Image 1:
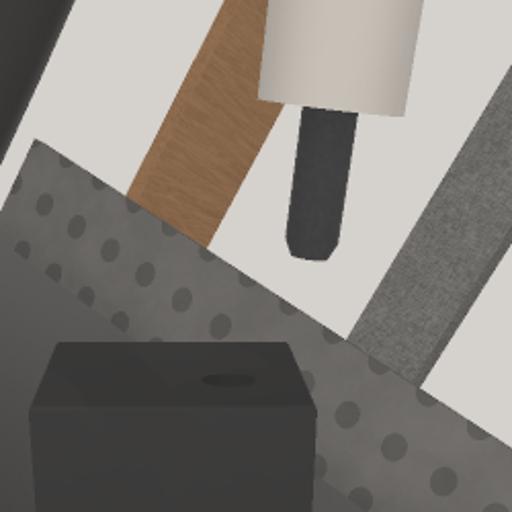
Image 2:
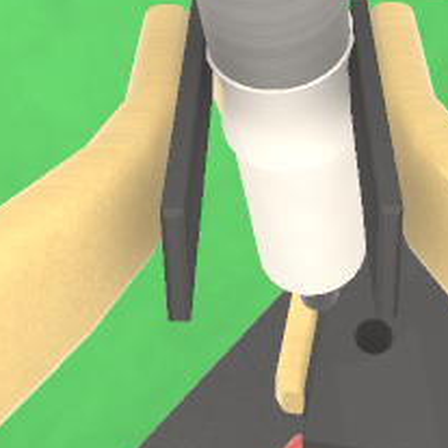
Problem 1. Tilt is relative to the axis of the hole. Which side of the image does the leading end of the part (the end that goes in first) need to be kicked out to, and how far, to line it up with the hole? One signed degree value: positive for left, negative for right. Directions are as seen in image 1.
-6°

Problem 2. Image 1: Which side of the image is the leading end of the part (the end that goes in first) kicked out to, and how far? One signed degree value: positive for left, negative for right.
6°

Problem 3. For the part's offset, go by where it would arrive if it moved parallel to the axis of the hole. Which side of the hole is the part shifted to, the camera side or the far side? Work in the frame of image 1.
The far side, 2.0 mm.

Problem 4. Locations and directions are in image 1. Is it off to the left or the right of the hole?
right

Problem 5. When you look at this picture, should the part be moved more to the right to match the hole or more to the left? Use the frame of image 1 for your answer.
left
